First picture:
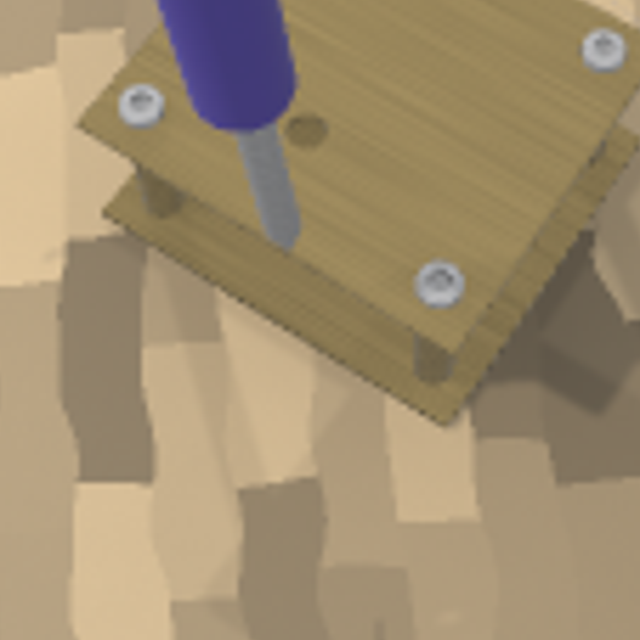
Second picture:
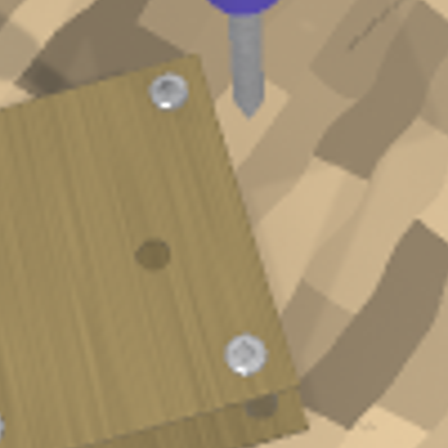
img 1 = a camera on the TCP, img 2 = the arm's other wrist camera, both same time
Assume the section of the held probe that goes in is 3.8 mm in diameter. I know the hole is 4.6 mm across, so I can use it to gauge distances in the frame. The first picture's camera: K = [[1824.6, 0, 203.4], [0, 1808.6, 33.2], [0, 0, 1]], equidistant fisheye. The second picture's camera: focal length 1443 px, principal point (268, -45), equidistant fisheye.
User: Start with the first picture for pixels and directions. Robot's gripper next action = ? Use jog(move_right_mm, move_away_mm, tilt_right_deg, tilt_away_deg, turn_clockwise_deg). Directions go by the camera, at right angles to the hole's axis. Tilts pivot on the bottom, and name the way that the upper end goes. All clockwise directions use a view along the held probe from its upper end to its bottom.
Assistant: jog(3.0, 19.7, 4, 1, 0)
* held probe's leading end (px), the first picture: (288, 248)
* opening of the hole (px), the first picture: (307, 131)
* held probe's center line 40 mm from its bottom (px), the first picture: (234, 56)
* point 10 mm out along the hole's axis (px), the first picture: (303, 87)
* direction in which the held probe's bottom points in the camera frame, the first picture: [0.15, 0.50, 0.85]
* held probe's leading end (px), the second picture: (249, 116)
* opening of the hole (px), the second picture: (153, 254)
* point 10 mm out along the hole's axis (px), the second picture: (142, 226)
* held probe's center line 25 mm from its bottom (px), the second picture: (245, 23)
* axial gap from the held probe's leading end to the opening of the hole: 11.4 mm
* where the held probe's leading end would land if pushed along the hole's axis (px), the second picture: (257, 153)
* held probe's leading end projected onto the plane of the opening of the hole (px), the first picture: (293, 292)
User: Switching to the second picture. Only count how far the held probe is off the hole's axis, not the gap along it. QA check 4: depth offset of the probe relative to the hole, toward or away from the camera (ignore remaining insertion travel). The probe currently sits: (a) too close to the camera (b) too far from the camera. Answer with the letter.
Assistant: b
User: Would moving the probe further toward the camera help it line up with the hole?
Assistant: Yes
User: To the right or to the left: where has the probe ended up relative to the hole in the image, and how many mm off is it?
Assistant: To the right, 17.2 mm
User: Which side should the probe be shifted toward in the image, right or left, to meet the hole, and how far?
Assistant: Left, 17.2 mm
